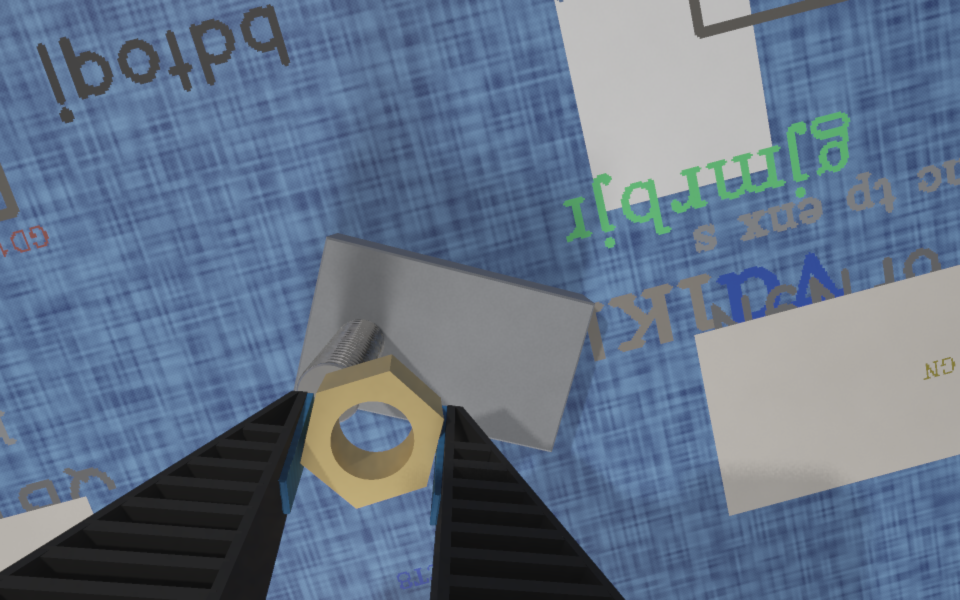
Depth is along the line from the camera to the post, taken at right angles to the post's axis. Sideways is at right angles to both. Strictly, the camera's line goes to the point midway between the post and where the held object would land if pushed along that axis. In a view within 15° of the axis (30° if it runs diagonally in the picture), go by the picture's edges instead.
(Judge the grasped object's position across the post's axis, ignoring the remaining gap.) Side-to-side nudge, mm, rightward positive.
-12.2 mm
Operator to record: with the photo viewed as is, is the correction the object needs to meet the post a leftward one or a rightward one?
Leftward
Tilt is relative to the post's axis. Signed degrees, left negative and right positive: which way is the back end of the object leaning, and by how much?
+3°
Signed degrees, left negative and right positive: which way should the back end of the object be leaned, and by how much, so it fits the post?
-3°
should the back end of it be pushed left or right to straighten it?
left
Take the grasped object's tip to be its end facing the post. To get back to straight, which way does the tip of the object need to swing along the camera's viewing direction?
Toward the camera
